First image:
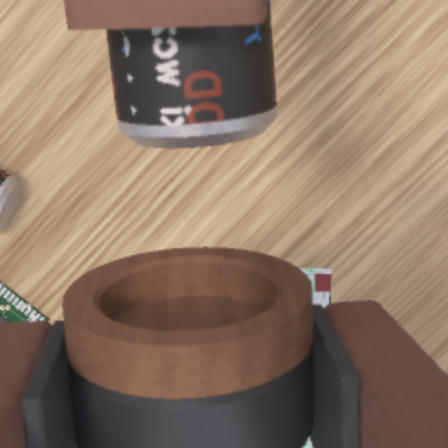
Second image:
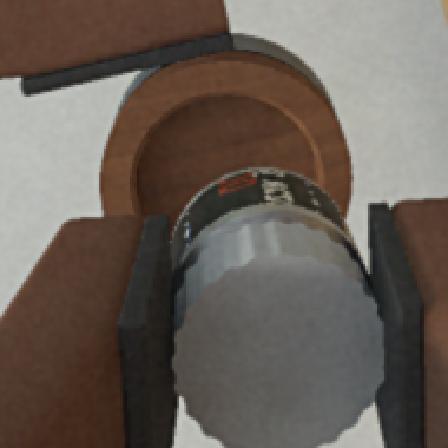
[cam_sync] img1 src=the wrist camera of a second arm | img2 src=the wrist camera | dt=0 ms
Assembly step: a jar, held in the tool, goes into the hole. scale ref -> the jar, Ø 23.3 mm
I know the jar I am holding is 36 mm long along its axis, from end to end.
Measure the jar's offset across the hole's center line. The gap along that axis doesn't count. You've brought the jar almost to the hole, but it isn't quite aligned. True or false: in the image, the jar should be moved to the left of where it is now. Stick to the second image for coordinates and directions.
True
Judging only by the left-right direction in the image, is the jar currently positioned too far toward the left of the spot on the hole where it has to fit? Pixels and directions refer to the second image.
No
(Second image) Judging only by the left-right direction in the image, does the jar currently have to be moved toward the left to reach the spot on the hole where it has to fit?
Yes
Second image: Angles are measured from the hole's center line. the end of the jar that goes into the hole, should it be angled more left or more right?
right
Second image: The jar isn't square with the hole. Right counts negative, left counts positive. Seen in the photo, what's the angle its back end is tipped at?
-1.8°
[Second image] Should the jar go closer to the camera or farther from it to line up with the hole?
Closer
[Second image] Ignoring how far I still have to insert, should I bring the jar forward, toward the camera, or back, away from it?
I should bring it forward.
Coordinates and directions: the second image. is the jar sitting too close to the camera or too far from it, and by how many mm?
too far from the camera, 2 mm
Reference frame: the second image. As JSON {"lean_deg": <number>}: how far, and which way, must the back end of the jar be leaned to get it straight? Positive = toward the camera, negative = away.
{"lean_deg": -3.0}
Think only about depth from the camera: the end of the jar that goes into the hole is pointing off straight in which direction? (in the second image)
Away from the camera
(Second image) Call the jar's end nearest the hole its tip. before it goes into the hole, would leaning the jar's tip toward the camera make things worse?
no
